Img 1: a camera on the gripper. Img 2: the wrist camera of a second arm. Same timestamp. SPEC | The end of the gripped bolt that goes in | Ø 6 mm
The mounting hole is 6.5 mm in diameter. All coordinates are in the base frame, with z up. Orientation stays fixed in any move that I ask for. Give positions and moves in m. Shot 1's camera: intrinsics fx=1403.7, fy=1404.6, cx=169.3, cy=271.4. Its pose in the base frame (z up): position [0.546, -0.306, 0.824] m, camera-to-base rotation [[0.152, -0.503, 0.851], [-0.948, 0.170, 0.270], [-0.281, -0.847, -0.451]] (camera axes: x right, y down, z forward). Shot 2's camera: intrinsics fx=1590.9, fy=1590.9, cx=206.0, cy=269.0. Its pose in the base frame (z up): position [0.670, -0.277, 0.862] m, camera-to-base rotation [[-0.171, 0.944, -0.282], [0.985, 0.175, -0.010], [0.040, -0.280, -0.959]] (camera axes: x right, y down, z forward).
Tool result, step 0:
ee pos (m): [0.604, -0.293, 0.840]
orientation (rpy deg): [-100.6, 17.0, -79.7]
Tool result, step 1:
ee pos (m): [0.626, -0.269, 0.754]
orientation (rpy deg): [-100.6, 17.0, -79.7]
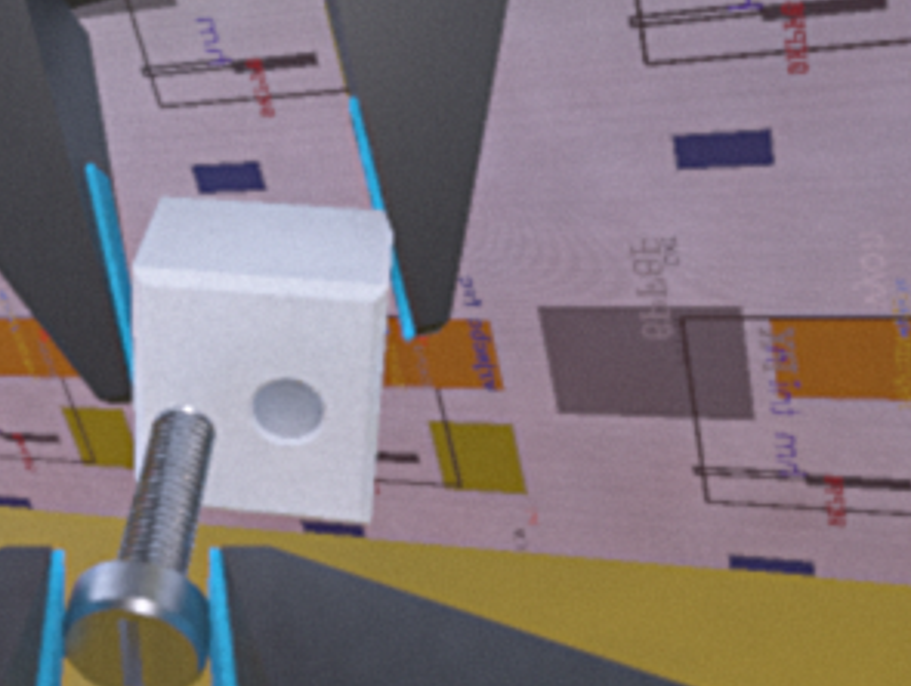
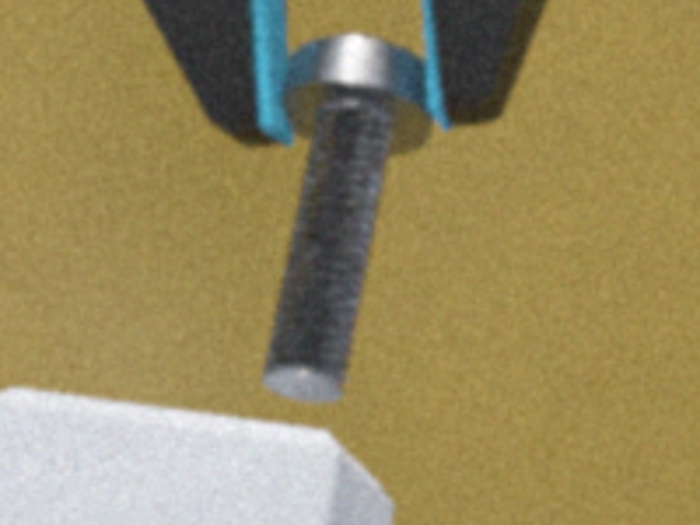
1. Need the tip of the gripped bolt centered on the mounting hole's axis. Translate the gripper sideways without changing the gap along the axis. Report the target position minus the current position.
[0.000, -0.008, -0.002]

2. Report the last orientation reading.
[-100.6, 17.0, -79.7]

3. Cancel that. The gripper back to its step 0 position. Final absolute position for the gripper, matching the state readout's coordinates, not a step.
[0.604, -0.293, 0.840]
